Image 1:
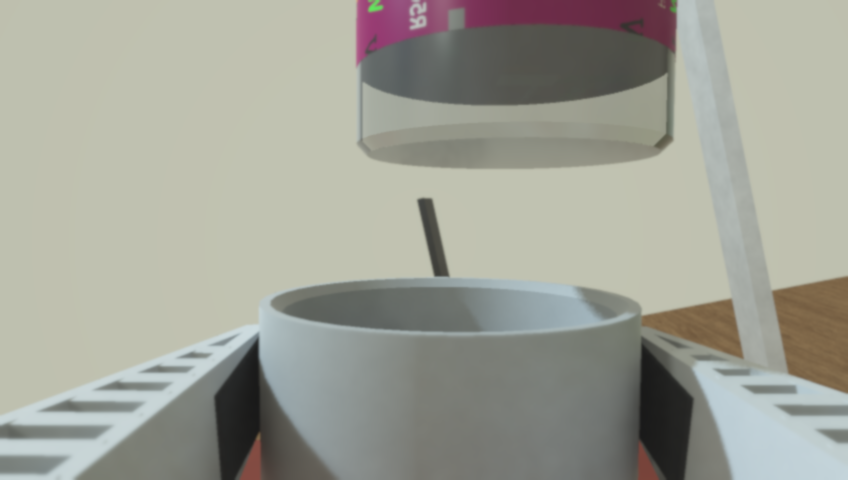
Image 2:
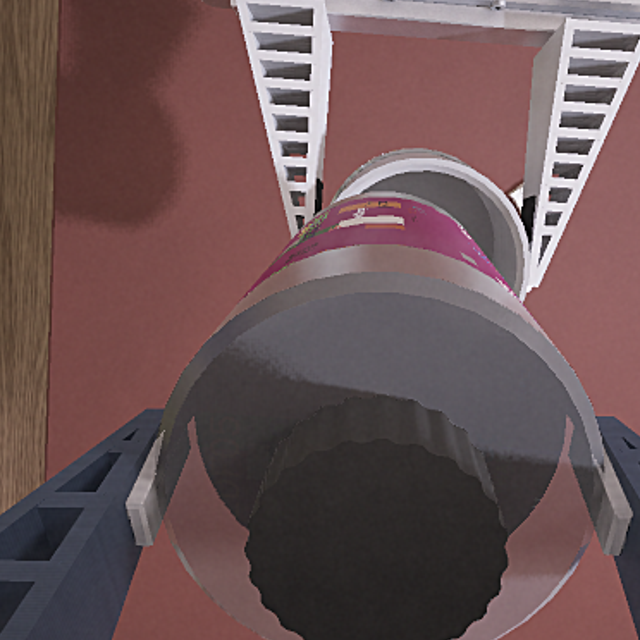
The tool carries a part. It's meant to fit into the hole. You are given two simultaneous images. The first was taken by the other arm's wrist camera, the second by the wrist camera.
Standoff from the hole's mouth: 28 mm
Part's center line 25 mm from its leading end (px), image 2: (381, 323)

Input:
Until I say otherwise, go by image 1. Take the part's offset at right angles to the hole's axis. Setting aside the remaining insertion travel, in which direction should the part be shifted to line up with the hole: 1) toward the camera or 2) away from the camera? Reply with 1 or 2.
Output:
1

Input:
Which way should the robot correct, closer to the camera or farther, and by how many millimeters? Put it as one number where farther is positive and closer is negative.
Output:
-4 mm
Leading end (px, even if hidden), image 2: (382, 298)
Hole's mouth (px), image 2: (420, 271)
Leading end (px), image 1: (508, 157)
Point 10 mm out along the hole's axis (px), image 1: (447, 246)
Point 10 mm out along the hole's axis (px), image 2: (422, 278)
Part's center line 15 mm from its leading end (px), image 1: (509, 81)
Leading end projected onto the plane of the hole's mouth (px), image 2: (382, 277)
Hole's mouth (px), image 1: (447, 297)
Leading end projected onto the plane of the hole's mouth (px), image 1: (507, 295)
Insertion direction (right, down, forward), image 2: [0.02, -0.33, 0.94]

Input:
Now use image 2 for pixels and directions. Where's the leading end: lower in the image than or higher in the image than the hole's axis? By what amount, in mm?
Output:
2 mm lower

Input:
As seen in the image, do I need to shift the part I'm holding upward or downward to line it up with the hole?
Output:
upward
